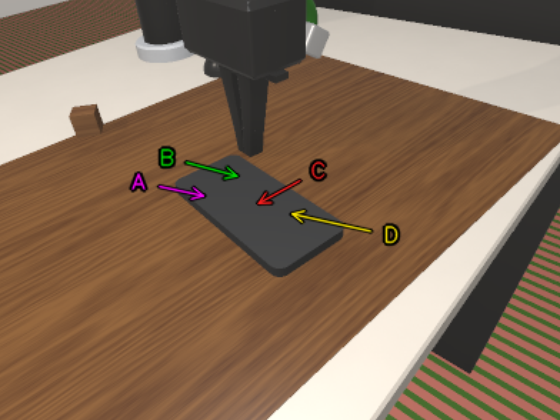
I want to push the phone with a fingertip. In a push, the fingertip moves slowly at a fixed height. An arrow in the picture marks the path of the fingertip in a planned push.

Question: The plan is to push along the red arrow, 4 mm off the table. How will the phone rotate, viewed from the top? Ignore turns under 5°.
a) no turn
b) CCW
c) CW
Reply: a
